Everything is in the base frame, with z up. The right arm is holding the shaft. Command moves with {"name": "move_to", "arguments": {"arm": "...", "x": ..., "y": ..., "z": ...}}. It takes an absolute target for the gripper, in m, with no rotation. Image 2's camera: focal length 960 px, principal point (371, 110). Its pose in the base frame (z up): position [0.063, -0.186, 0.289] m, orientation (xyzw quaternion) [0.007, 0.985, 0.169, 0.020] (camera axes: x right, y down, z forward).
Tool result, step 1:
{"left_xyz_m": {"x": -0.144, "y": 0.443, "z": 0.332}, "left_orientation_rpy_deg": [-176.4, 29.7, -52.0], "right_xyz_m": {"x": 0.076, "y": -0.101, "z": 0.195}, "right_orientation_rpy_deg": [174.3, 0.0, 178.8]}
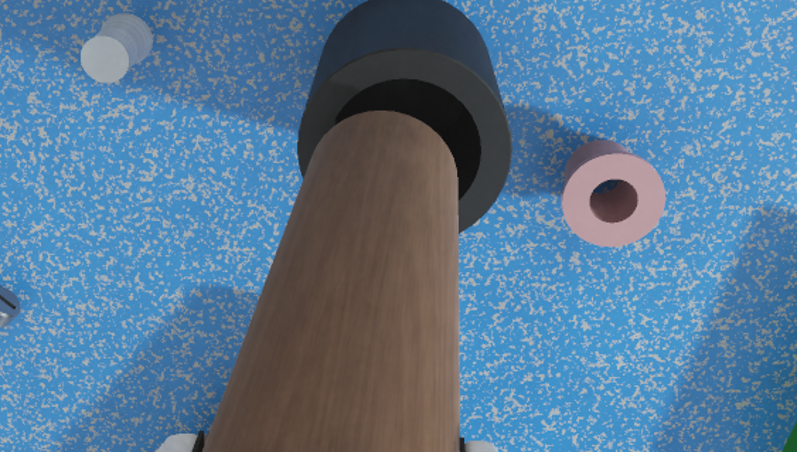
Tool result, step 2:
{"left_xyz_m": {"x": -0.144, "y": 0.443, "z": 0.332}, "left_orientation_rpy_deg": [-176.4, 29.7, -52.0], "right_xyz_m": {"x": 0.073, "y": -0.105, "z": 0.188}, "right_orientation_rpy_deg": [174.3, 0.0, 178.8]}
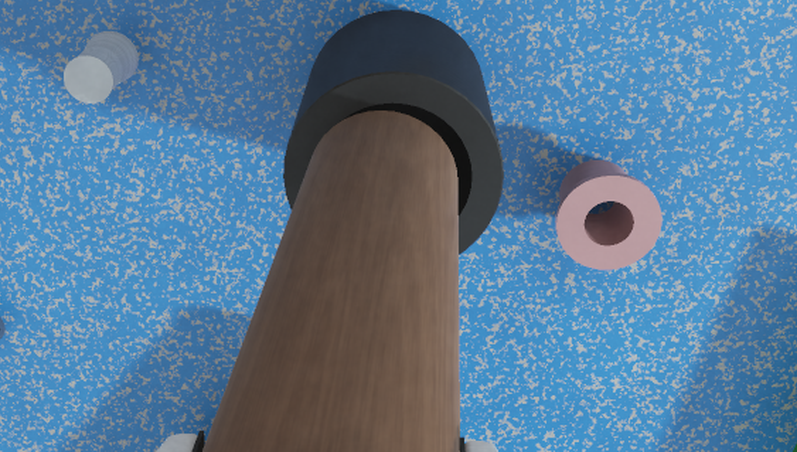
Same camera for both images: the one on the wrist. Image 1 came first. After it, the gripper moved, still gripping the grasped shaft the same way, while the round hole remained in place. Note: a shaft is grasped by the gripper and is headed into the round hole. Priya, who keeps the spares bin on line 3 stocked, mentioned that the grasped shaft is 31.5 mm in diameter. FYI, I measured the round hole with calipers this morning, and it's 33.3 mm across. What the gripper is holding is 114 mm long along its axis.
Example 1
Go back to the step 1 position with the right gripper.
{"name": "move_to", "arguments": {"arm": "right", "x": 0.076, "y": -0.101, "z": 0.195}}
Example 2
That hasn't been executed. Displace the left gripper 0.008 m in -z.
{"name": "move_to", "arguments": {"arm": "left", "x": -0.144, "y": 0.443, "z": 0.324}}
